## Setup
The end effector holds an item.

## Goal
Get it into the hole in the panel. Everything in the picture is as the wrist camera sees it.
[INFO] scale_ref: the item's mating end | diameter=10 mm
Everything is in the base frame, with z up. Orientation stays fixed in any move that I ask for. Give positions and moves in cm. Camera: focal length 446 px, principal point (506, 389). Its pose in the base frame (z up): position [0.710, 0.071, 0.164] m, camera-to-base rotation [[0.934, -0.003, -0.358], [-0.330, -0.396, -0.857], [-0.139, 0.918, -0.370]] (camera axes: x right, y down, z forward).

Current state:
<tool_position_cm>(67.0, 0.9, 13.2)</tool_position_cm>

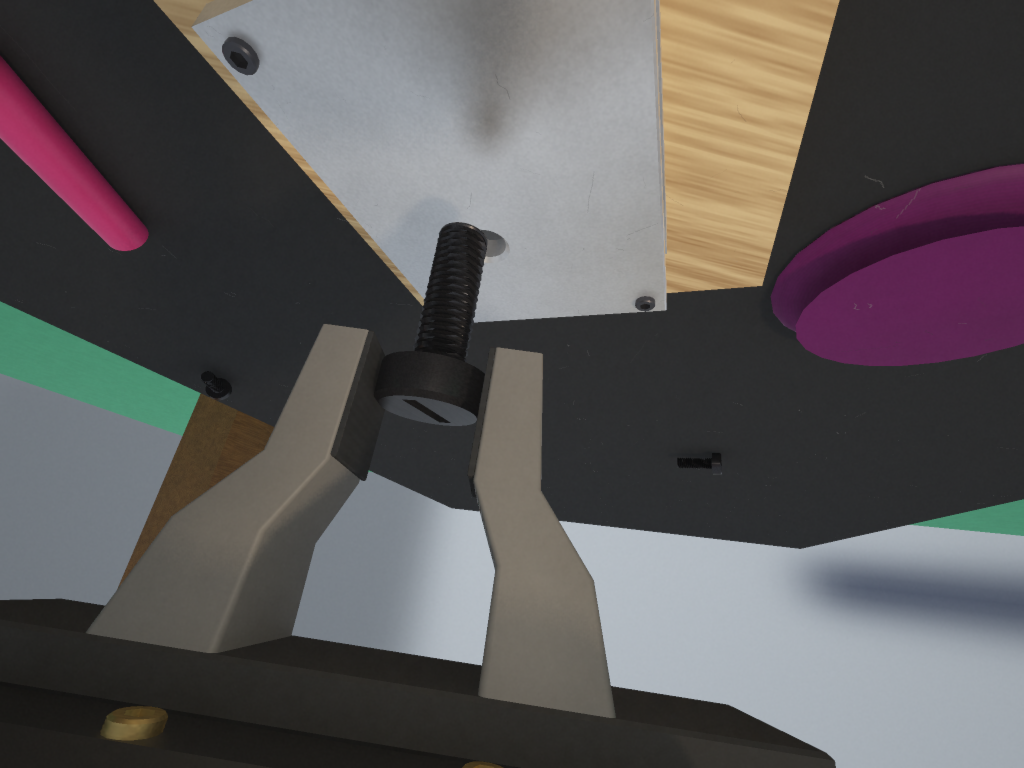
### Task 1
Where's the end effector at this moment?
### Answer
(67.0, 0.9, 13.2)
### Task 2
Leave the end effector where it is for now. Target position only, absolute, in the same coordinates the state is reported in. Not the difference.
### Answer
(67.0, 0.9, 13.2)
